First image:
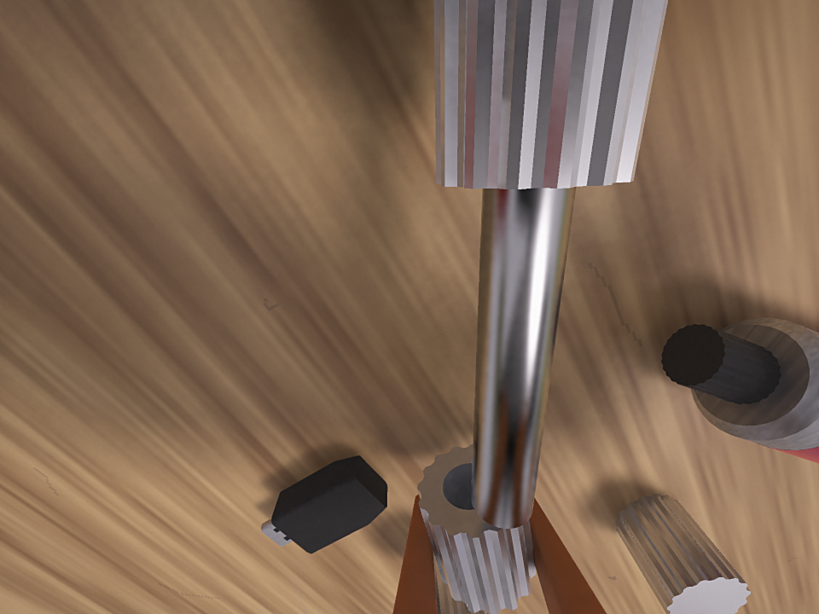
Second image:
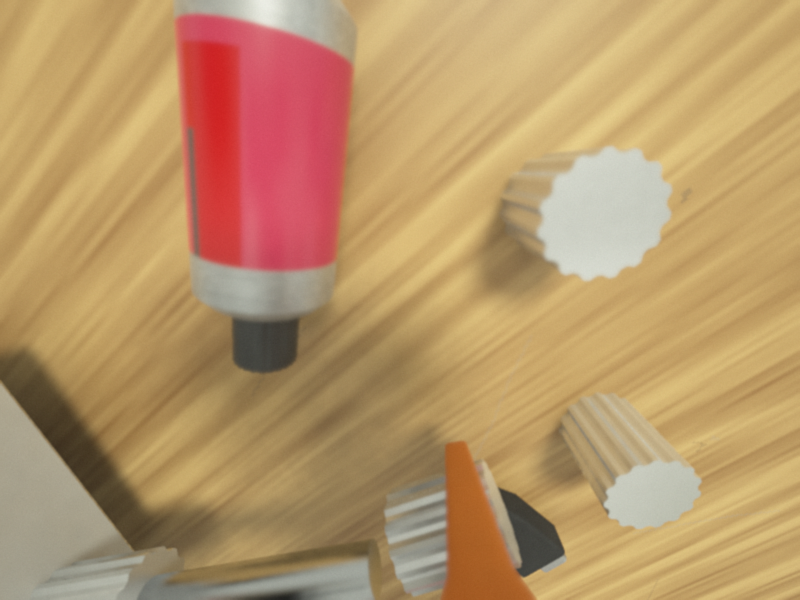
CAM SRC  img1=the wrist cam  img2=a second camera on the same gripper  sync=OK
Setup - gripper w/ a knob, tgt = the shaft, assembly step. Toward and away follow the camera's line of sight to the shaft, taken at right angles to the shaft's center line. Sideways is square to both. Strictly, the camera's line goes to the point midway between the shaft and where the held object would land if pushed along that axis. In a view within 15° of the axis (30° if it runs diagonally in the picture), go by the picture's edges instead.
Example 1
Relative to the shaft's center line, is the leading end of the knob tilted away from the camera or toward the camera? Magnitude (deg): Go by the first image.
Toward, 3 deg

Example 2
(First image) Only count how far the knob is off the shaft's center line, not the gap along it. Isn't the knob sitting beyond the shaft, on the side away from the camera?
Yes

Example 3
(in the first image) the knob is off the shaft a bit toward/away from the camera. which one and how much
away, 5.6 mm

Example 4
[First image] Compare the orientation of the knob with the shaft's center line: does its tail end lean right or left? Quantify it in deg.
Right, 10 deg

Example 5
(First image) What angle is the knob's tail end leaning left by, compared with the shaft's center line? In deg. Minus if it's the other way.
-10
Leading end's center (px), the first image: [469, 485]
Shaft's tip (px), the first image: [501, 500]
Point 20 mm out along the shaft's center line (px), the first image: [494, 584]
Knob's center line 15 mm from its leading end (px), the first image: [482, 542]
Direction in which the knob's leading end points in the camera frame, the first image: [-0.22, -0.89, -0.39]
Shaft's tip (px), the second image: [375, 568]
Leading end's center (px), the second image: [403, 538]
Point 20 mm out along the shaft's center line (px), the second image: [486, 550]
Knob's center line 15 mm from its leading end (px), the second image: [474, 516]
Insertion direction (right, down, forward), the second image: [-0.97, 0.23, 0.10]
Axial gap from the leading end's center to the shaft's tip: 4.5 mm
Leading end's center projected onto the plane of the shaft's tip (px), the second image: [382, 541]
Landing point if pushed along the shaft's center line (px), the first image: [469, 465]
